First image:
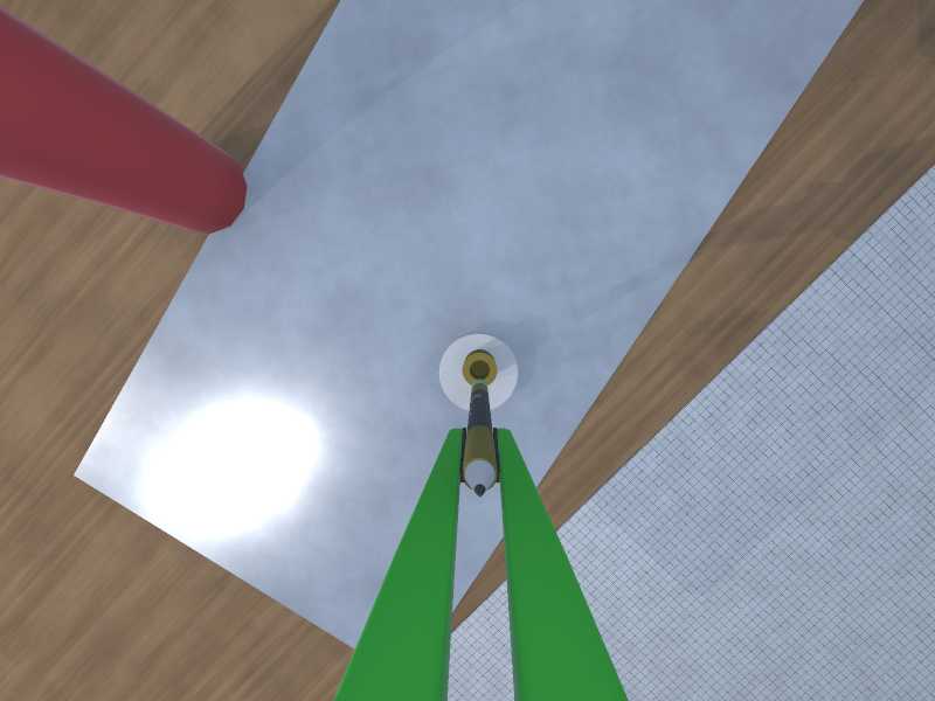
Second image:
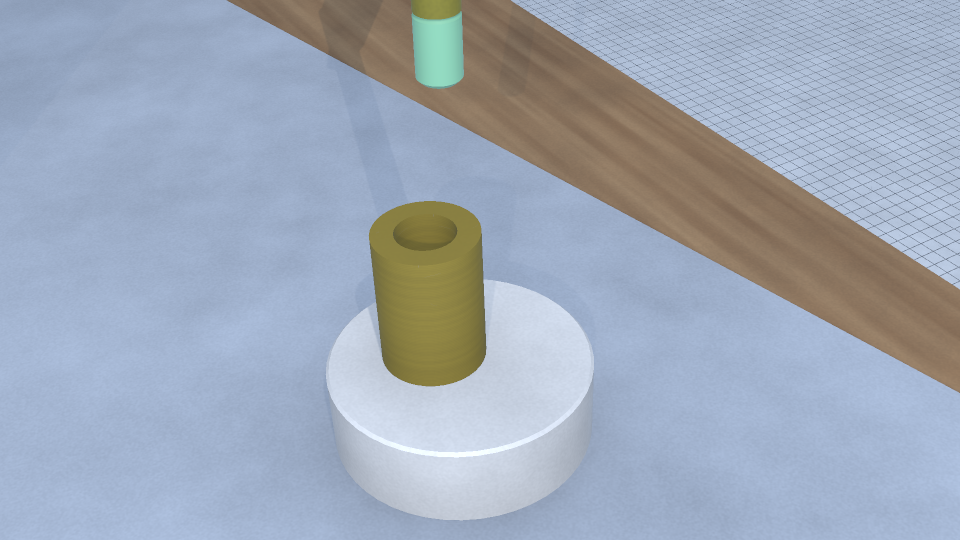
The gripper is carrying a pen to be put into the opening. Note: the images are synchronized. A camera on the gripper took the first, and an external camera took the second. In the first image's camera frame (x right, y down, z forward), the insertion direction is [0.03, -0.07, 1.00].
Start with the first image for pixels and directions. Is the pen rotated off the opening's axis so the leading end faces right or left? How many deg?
0 degrees
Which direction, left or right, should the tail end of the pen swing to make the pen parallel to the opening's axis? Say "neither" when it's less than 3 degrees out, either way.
neither
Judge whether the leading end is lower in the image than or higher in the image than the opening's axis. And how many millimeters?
5.6 mm lower
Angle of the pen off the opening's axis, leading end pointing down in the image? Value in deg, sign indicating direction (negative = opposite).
-1
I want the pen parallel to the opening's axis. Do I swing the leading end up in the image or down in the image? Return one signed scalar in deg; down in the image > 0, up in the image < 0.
1
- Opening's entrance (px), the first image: [479, 370]
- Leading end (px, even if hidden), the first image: [479, 386]
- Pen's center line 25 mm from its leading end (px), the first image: [479, 394]
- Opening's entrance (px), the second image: [425, 232]
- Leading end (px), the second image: [439, 79]
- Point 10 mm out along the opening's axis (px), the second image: [422, 193]
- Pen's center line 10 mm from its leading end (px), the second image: [437, 33]
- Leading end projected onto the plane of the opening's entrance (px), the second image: [449, 235]
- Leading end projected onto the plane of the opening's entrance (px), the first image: [479, 378]
